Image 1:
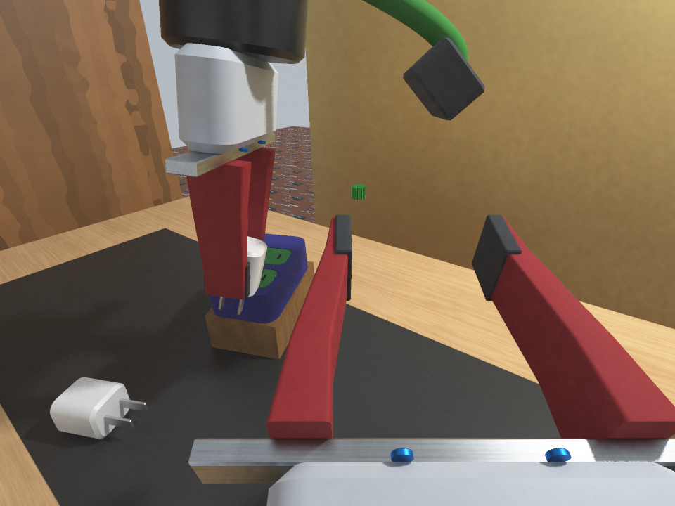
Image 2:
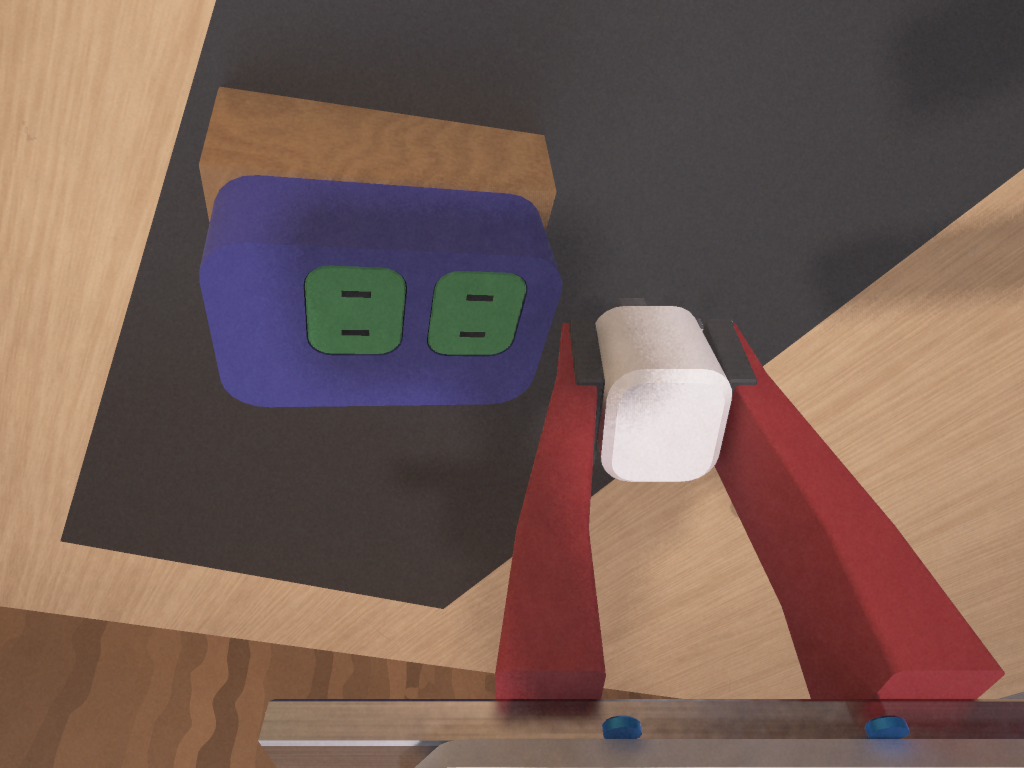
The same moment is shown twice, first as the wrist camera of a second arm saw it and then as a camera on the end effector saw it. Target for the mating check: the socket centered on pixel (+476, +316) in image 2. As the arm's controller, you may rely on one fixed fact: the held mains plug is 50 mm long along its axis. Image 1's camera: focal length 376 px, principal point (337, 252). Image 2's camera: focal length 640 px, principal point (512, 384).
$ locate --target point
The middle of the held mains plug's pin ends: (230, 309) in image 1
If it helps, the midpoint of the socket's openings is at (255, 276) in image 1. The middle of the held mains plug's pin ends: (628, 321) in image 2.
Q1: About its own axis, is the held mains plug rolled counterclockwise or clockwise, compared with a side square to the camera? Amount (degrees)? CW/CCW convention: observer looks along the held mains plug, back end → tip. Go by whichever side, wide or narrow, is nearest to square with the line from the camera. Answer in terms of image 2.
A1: Clockwise, 22 deg
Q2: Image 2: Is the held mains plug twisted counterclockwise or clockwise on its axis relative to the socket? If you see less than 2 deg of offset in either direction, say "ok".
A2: Counterclockwise
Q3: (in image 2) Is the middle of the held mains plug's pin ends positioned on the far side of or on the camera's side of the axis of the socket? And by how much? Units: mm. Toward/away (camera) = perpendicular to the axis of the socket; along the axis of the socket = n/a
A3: Far side, 16 mm
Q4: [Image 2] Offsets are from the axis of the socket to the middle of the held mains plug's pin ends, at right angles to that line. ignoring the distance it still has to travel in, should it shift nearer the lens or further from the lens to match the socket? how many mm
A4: nearer the lens, 16 mm
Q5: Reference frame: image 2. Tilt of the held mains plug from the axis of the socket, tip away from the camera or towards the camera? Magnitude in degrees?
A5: Away, 19 deg
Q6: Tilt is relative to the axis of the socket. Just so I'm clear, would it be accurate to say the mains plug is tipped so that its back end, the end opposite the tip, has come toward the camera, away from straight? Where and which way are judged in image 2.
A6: Yes
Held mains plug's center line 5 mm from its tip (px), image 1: (231, 303)
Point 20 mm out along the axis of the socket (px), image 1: (251, 254)
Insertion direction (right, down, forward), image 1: [0.05, 0.85, 0.53]
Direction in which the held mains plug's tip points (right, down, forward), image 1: [-0.26, 0.88, 0.39]
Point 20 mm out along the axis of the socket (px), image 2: (487, 375)
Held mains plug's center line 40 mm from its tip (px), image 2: (657, 407)
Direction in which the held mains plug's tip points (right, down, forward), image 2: [0.00, -0.54, 0.84]
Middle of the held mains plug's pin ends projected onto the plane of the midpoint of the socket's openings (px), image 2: (625, 314)
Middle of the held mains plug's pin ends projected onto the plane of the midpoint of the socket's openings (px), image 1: (231, 312)
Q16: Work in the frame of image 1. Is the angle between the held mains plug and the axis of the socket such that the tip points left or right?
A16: Left
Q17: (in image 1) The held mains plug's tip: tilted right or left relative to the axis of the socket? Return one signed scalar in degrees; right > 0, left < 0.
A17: -20
